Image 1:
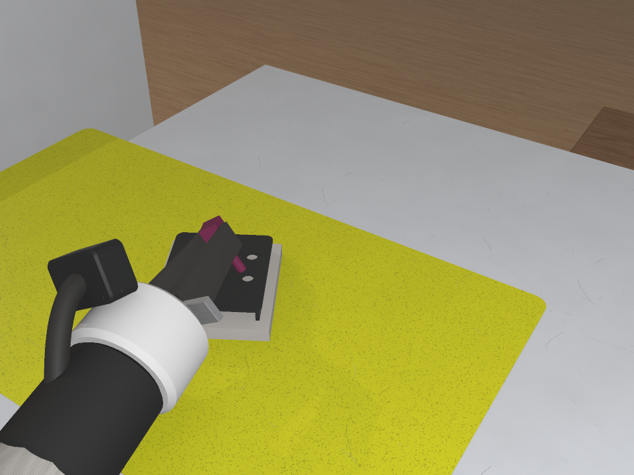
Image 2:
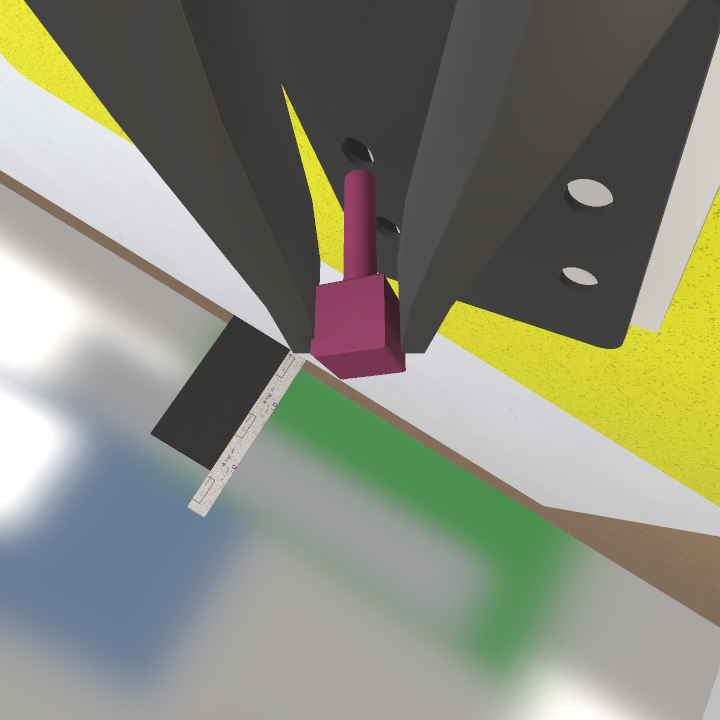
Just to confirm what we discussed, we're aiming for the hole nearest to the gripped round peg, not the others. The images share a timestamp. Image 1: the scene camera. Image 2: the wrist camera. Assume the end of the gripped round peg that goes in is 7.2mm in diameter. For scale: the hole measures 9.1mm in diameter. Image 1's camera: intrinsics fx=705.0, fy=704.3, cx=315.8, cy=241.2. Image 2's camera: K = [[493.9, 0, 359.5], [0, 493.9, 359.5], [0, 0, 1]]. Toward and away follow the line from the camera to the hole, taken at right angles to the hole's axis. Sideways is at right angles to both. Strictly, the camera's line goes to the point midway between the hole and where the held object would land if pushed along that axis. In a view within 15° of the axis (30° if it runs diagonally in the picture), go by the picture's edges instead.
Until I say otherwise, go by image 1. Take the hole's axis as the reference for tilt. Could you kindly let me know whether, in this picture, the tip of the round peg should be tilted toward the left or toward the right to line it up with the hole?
The tip should be tilted toward the left.
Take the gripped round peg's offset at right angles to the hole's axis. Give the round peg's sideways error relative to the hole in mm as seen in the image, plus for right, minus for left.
-3.8 mm
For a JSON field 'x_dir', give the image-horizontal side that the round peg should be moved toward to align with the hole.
right
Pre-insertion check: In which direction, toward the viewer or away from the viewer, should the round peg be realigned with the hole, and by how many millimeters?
Toward the viewer, 2.1 mm
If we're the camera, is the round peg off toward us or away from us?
away from us
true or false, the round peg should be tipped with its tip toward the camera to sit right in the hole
false
